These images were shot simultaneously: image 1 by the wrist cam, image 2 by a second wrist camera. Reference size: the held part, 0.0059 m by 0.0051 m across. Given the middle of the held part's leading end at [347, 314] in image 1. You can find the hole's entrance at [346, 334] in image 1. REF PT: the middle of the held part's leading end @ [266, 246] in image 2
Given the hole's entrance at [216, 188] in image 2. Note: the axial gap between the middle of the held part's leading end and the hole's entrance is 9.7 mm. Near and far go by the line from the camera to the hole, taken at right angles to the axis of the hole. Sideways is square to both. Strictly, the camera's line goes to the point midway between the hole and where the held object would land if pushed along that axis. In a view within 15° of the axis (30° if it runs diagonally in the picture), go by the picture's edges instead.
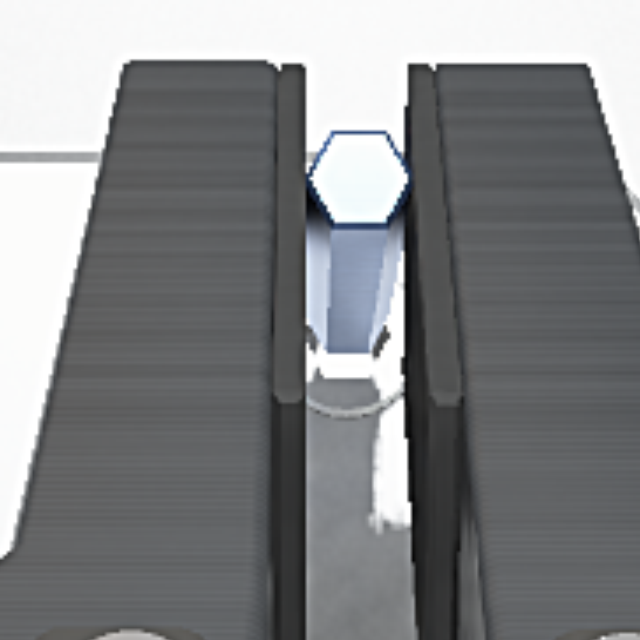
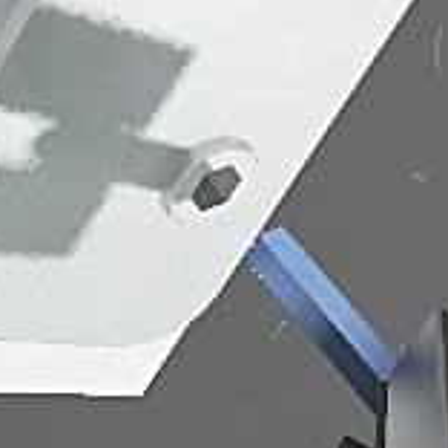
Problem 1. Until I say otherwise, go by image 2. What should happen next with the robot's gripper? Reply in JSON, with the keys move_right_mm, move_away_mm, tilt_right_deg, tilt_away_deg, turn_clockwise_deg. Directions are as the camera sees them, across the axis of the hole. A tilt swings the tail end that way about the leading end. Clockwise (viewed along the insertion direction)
{"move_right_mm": -0.1, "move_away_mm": 0.0, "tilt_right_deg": 0, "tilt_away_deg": 0, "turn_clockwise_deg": 0}
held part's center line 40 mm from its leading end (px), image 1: [357, 202]
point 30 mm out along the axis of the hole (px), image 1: [354, 266]
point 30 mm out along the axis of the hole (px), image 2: [377, 380]
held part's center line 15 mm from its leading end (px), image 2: [348, 342]
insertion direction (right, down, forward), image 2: [-0.58, -0.65, 0.48]
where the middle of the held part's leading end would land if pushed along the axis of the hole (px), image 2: [217, 187]
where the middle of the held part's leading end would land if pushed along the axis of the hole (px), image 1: [344, 334]
